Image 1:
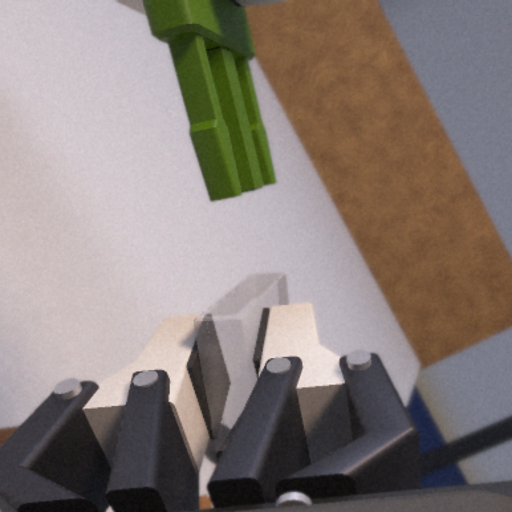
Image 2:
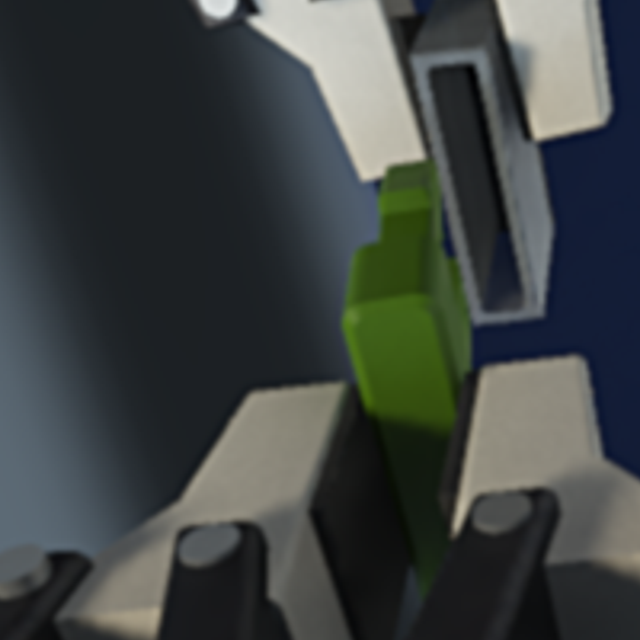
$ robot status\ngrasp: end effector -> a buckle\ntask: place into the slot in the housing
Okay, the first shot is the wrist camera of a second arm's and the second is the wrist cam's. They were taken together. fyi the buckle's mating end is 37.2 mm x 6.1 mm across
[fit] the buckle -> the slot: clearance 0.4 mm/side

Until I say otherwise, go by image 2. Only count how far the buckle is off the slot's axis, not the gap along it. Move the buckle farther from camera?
No
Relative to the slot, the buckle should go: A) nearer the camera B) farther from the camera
A
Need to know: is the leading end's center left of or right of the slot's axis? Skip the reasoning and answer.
Left
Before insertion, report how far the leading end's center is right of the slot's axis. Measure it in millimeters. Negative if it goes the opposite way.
-2.1
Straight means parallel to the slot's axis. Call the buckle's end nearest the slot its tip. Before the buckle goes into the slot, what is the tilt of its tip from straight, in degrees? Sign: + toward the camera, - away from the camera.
-3°
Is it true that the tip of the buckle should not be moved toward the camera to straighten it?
No
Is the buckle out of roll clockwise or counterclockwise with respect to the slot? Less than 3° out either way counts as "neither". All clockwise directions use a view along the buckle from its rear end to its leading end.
neither
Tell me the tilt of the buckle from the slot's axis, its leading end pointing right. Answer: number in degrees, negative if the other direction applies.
-6
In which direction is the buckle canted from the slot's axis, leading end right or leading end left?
Left
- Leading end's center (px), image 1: [247, 191]
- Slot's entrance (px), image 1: [246, 291]
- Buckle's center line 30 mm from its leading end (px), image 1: [212, 49]
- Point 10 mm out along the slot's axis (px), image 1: [240, 250]
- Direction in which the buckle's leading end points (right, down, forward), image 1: [0.19, 0.94, 0.29]
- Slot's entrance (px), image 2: [479, 195]
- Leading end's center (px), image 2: [439, 285]
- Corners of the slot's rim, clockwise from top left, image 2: [424, 66], [476, 60], [528, 309], [482, 315]
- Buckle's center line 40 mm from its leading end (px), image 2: [436, 463]
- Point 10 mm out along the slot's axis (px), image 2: [471, 225]
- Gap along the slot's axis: 23.3 mm
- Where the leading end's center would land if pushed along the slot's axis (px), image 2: [460, 207]
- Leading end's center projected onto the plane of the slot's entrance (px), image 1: [260, 289]
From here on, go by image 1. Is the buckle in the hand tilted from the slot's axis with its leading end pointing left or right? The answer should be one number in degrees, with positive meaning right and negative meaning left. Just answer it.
7
